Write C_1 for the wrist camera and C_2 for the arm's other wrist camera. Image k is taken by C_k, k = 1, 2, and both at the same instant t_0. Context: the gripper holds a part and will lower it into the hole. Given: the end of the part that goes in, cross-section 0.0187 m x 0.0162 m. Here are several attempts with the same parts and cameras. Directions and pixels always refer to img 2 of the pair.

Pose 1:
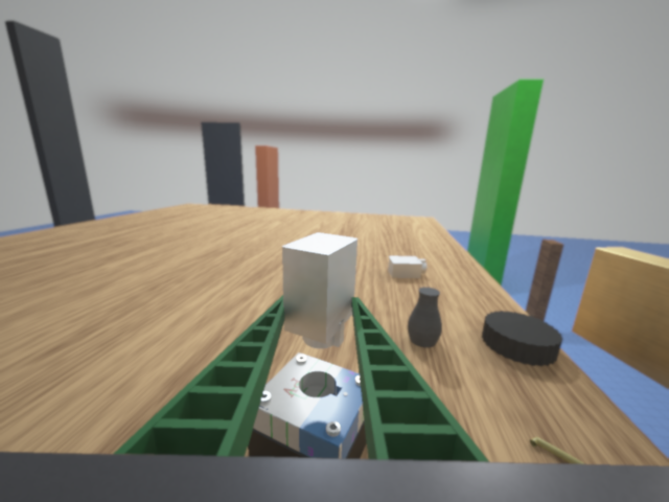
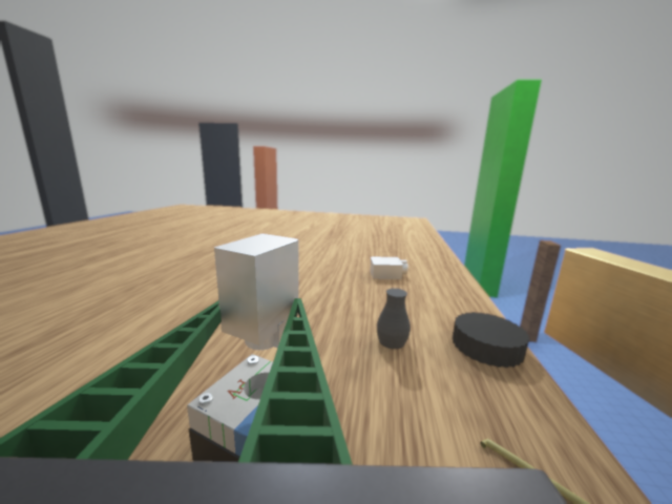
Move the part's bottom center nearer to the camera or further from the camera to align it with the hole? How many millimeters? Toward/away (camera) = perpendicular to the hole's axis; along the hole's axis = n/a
further, 0.7 mm

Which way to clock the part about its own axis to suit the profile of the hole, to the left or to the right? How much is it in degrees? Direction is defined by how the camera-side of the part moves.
0°

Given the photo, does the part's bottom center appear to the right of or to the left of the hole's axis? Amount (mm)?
right, 0.7 mm

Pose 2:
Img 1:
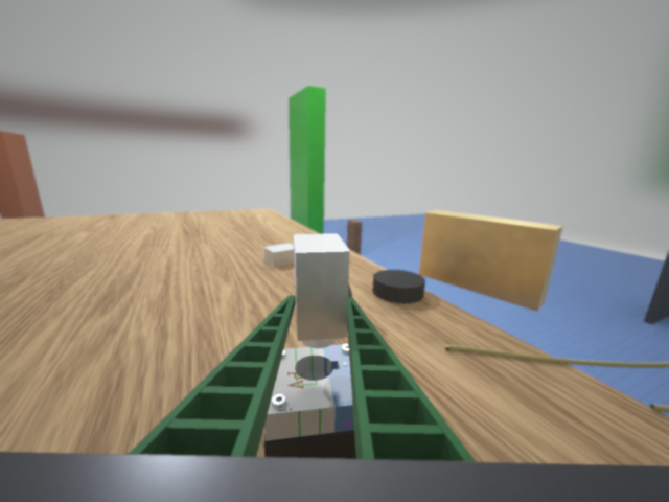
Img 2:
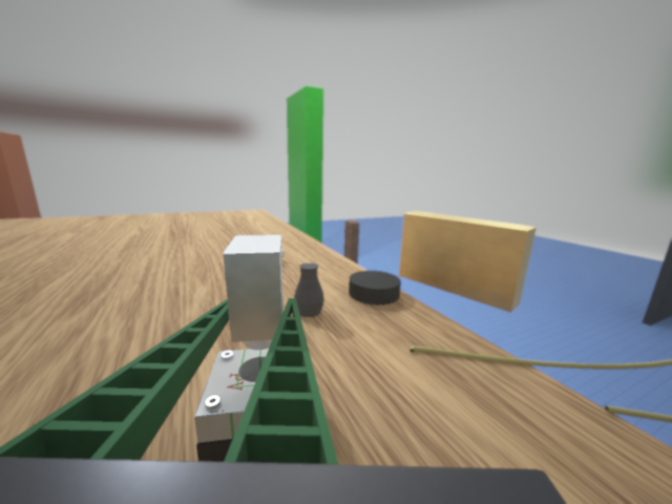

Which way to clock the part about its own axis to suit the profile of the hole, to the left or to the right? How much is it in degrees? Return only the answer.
0°

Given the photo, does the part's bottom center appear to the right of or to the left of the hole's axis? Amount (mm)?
right, 1.8 mm

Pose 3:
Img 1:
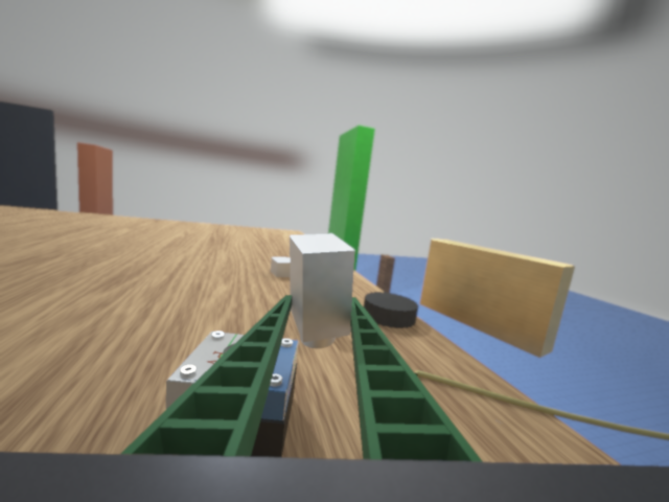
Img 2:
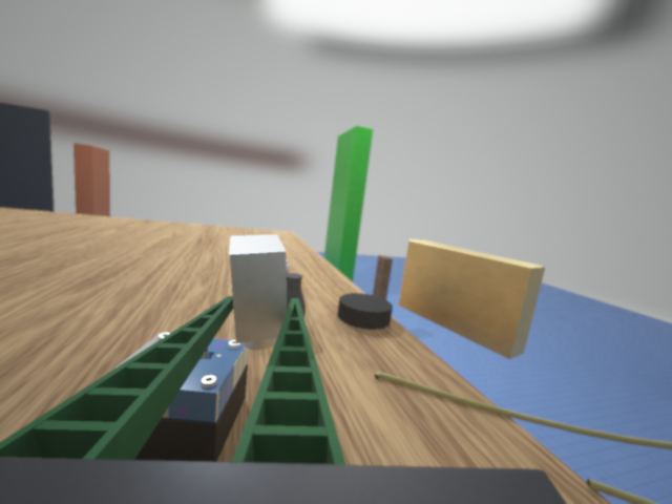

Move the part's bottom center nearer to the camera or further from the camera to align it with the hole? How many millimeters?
further, 11.4 mm

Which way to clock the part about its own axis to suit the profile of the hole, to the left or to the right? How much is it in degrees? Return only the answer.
left, 18°

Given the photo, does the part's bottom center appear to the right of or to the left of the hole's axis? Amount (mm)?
right, 31.3 mm

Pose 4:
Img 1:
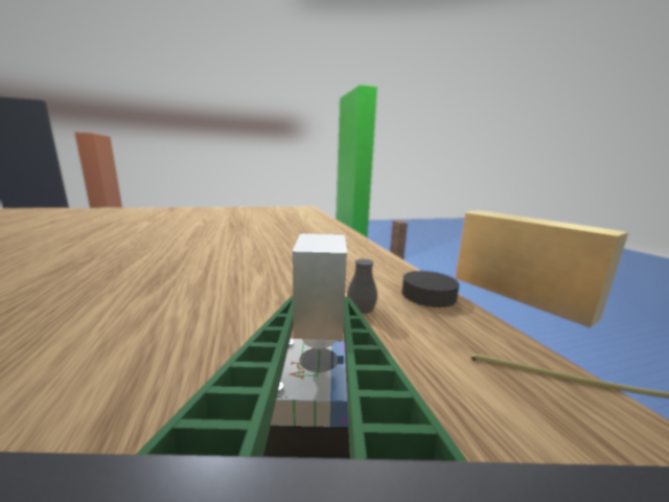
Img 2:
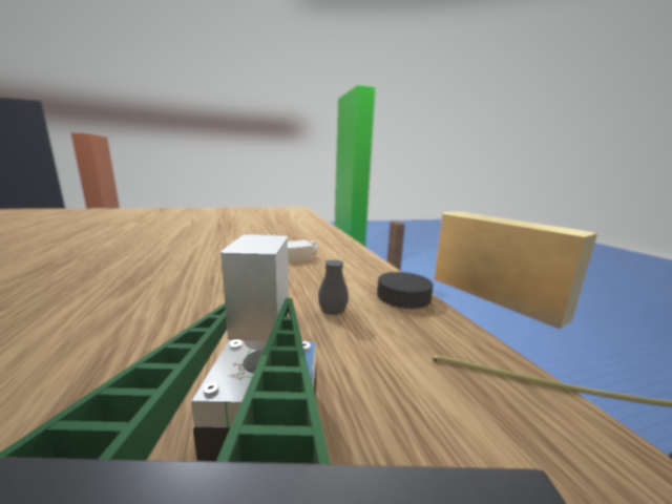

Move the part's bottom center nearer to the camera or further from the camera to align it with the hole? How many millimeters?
0.0 mm

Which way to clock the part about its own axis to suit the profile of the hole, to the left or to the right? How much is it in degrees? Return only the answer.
0°

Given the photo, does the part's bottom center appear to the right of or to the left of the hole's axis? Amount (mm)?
0.0 mm

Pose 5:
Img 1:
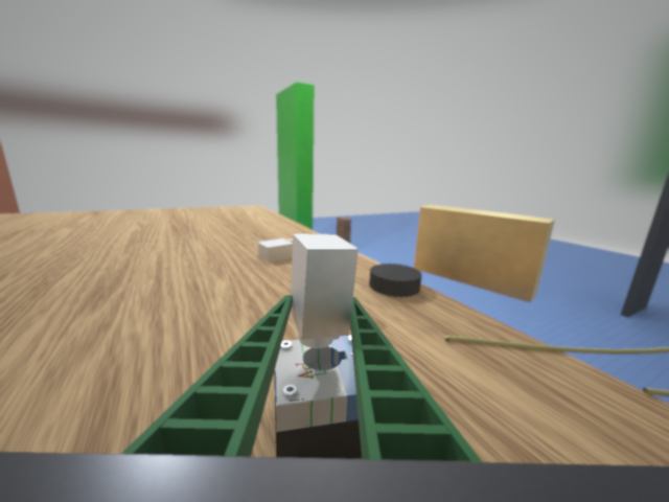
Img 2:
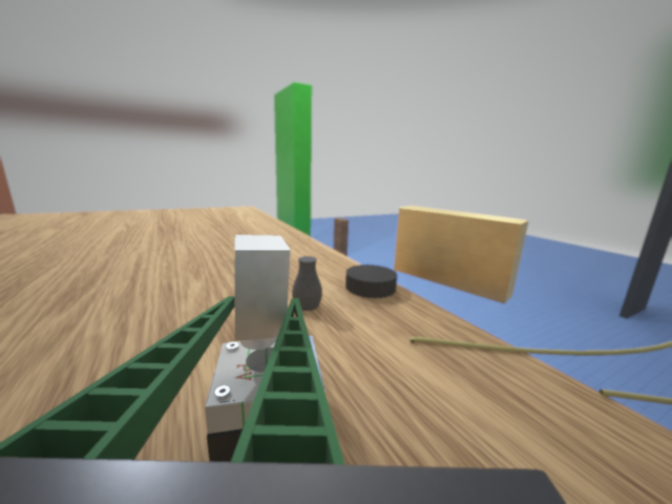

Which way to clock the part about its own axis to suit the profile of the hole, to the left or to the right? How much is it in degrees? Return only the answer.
left, 6°

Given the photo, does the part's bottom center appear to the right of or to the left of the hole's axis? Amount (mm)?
left, 3.1 mm

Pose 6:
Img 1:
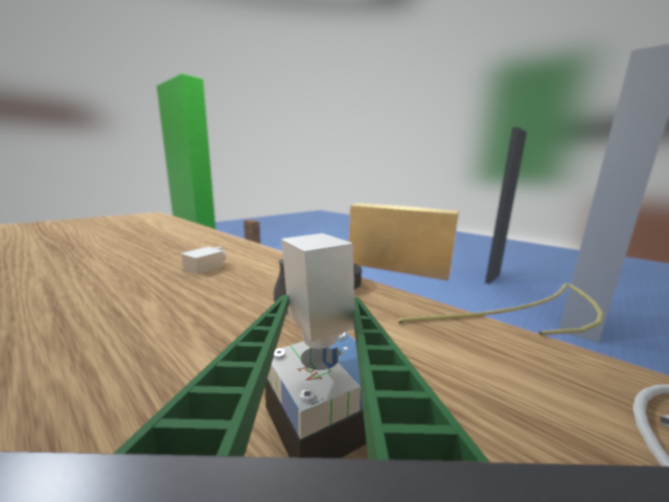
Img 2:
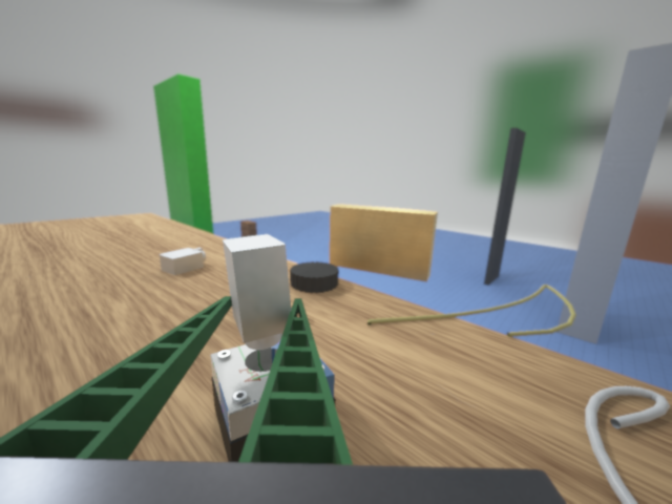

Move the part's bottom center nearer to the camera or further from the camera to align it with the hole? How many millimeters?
further, 3.0 mm

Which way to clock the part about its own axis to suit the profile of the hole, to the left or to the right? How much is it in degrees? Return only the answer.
right, 4°

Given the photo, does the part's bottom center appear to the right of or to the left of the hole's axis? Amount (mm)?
left, 0.2 mm
